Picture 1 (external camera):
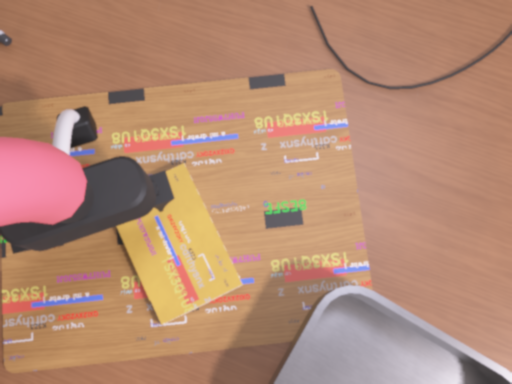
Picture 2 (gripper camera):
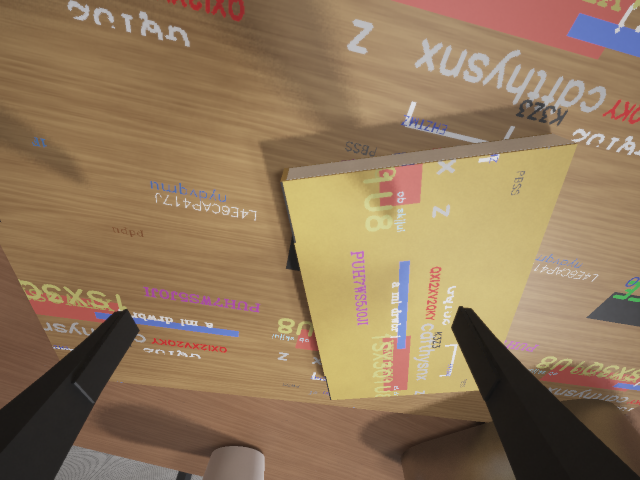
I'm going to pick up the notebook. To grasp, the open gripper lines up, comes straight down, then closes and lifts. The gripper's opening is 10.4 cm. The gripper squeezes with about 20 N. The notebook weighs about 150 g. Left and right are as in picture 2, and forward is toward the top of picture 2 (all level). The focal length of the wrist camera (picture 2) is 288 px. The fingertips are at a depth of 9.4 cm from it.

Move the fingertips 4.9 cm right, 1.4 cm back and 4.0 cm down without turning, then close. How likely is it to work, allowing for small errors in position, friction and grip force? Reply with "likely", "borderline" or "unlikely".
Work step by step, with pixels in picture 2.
Open fingertips: (294, 271) and (519, 268)
Their height above the table: 0.3 cm
Way in: clear.
The fingers overlap it by 1.0 cm from their tips.
Width at the pads: 9.7 cm
Once gripped, the pads press on it about 5° from head-on.
Weight: about 150 g
Center of mass: (409, 304), 2.0 cm horizontally from the middle of where it's gripped
The pads can hold that.
Answer: likely
